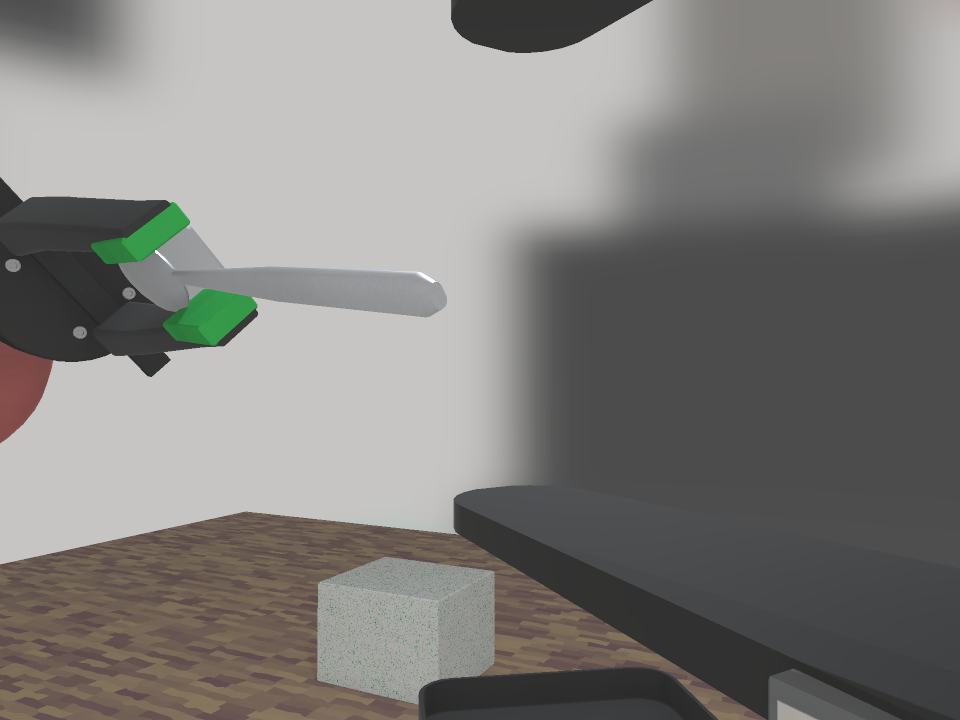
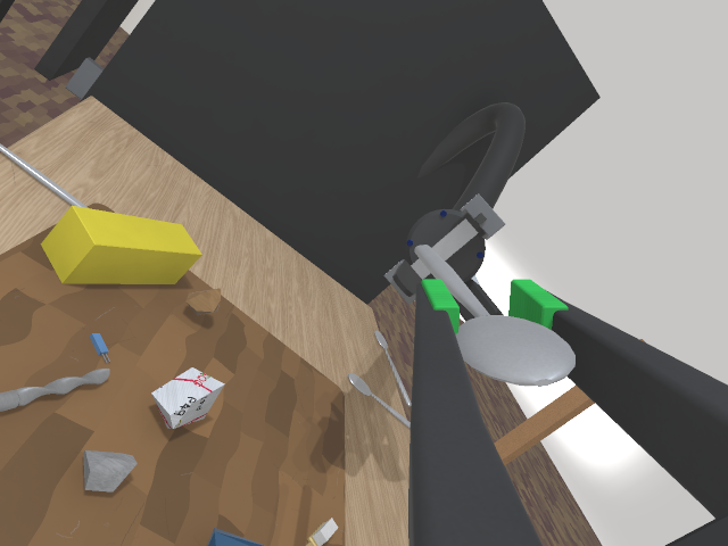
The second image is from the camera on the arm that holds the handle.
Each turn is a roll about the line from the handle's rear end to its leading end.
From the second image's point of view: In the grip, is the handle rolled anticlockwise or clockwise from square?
anticlockwise

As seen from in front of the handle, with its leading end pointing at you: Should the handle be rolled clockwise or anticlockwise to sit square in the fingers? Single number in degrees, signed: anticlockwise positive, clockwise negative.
6
